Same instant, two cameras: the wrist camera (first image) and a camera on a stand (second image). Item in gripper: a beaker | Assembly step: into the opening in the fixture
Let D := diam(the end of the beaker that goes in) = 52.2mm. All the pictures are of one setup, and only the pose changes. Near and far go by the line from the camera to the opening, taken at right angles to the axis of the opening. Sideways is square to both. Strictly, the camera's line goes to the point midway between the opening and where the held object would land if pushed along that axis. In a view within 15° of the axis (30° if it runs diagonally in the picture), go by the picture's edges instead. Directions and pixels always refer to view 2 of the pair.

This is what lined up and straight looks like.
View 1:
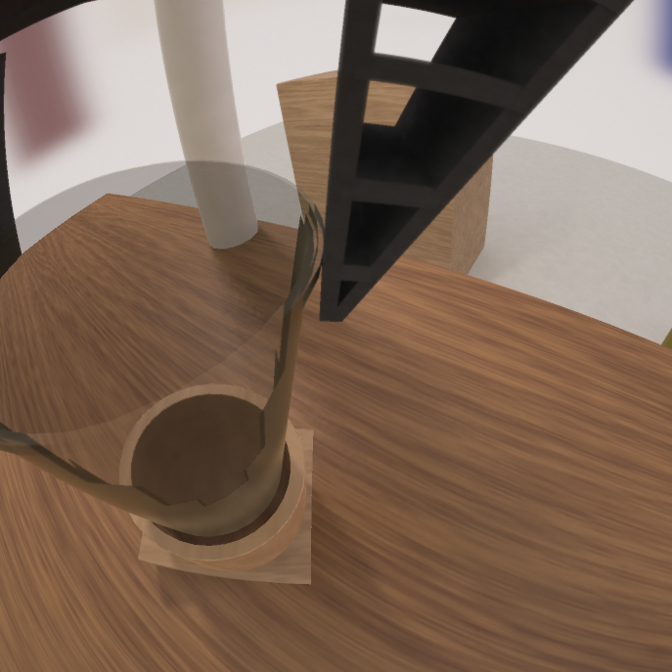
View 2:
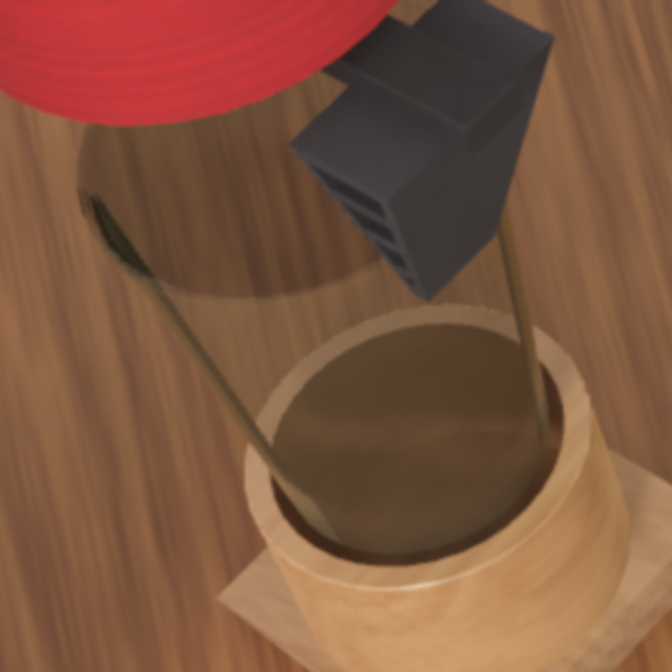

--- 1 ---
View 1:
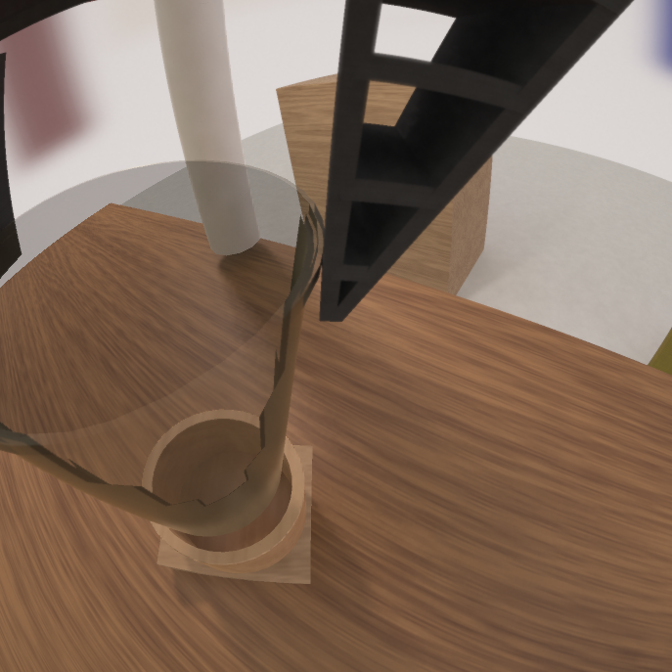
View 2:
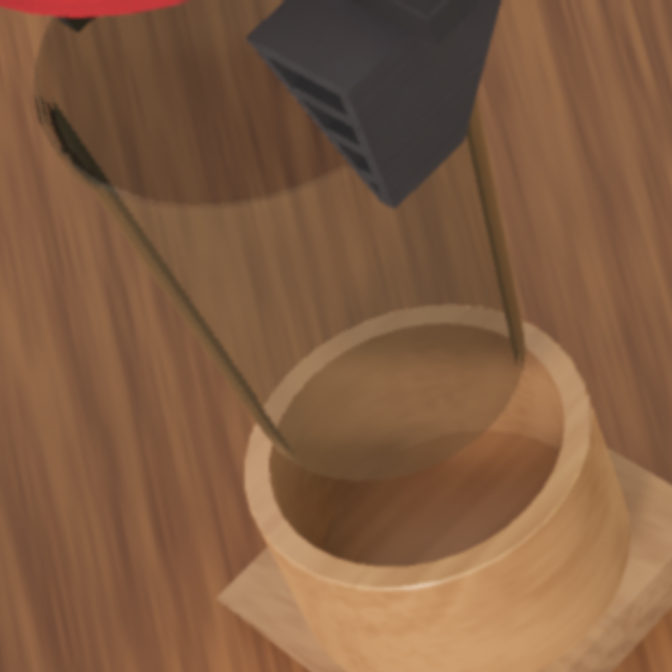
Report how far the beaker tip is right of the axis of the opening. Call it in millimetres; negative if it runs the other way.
1
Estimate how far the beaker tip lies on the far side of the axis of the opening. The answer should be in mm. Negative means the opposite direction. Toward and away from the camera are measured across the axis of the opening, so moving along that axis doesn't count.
1
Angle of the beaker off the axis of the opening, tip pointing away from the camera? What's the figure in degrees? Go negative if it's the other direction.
0
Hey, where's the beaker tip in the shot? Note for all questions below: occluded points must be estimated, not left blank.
[388, 367]

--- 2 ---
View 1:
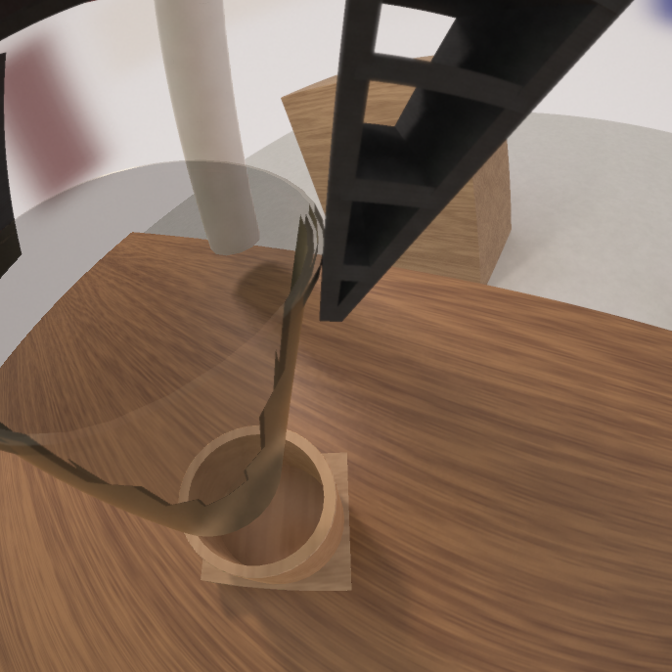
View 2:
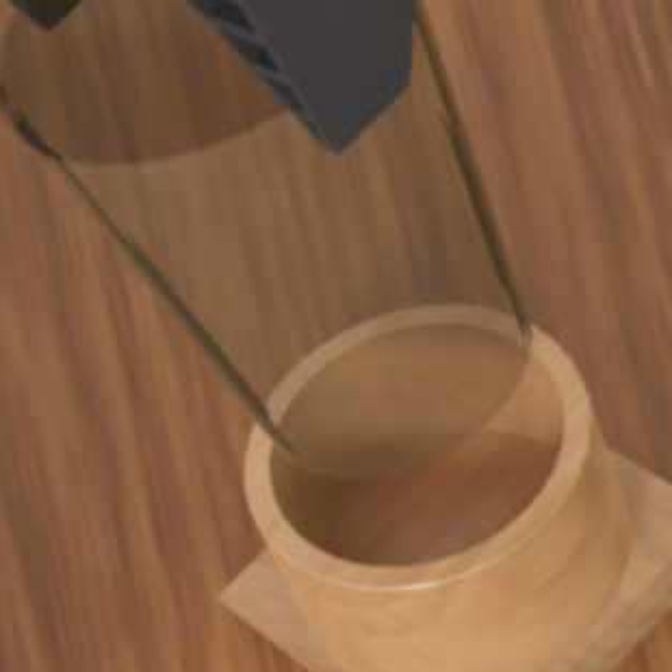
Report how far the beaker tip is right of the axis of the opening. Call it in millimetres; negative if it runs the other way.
2
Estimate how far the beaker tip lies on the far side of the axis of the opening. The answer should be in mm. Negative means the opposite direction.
-8
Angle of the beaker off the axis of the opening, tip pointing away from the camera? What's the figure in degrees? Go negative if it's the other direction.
-8
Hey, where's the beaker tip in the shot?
[397, 370]

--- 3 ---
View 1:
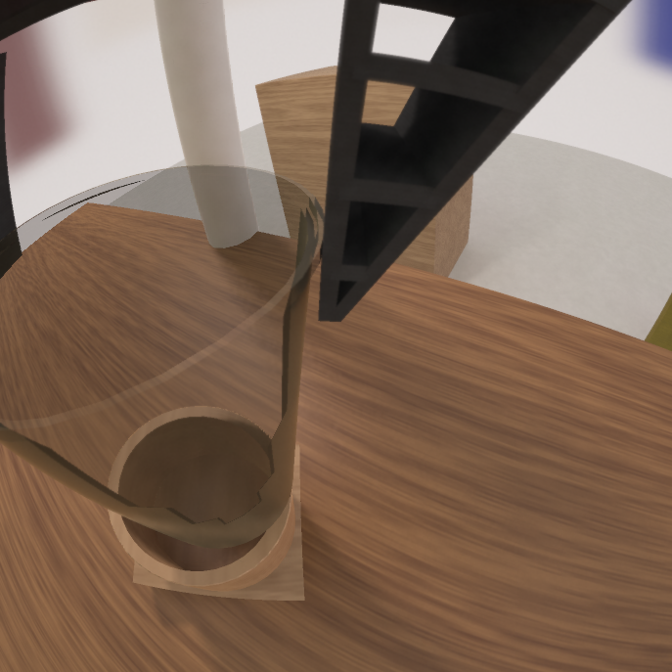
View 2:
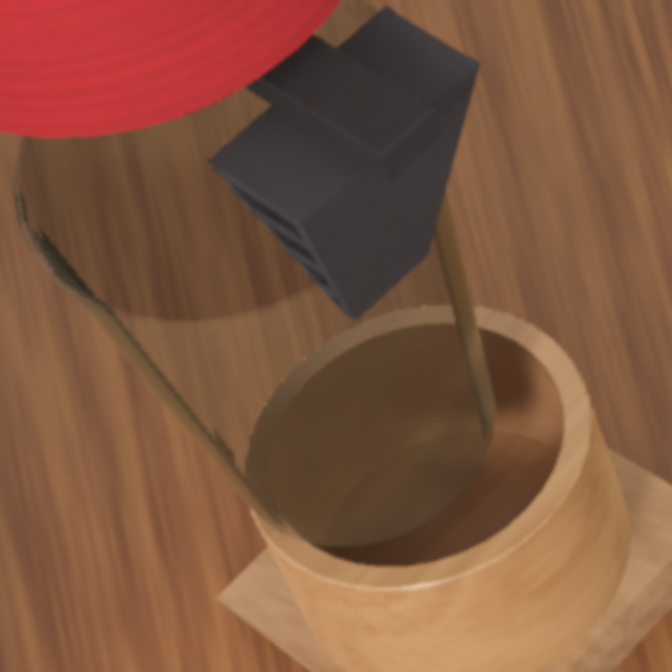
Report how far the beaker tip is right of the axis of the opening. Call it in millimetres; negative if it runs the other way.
-8
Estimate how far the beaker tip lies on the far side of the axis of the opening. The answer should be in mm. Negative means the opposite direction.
5
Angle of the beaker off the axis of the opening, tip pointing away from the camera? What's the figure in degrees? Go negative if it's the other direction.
4
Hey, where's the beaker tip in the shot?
[362, 429]
